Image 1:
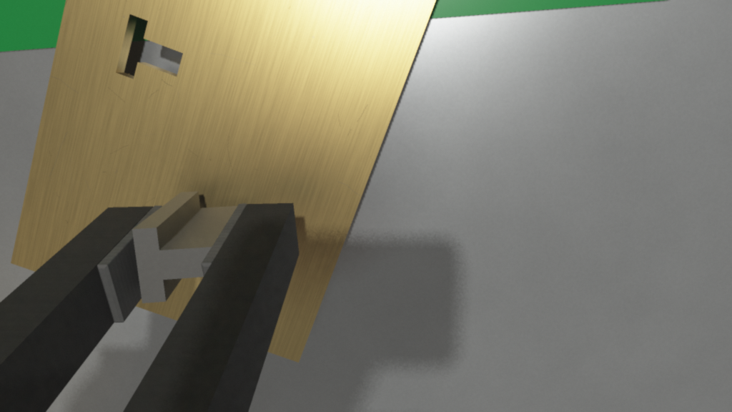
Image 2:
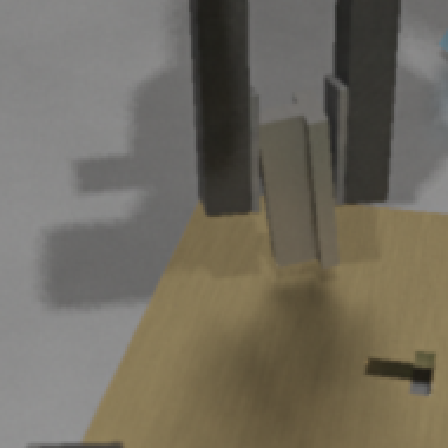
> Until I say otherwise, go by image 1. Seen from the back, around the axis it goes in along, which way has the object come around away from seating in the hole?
Counterclockwise
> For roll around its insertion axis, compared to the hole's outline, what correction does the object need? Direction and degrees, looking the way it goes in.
Clockwise 23°
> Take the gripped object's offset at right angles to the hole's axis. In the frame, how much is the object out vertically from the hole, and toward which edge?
42 mm, toward the bottom edge
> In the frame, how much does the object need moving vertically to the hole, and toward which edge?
42 mm, toward the top edge
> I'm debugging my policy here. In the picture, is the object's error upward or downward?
Downward
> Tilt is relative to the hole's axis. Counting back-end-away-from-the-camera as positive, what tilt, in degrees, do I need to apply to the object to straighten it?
8 degrees
